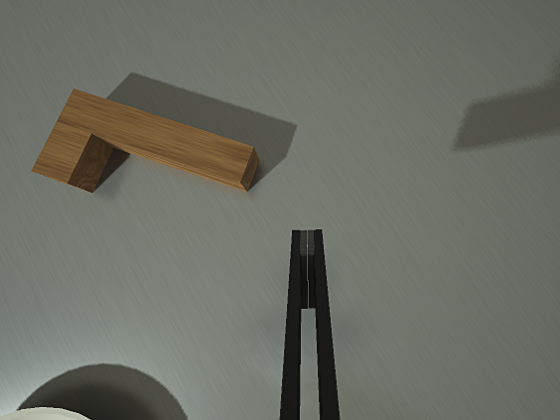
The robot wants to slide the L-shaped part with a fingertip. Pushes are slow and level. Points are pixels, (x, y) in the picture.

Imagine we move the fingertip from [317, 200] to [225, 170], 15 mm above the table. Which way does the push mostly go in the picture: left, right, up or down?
left

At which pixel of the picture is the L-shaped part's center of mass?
[144, 145]

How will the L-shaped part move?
It slides along with almost no turn.
